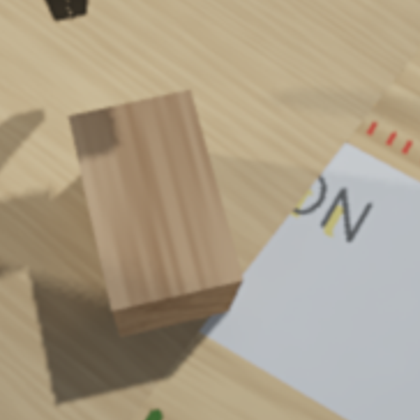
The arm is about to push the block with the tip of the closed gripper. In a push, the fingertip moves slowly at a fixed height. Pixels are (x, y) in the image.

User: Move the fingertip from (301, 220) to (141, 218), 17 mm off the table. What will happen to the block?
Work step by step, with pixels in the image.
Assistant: In the image, it goes mostly left.
The center of mass is at (153, 219).
The push's line passes through the center of mass.
Pushing left, through the center of mass, slides it with almost no turn.
Answer: It slides along with almost no turn.
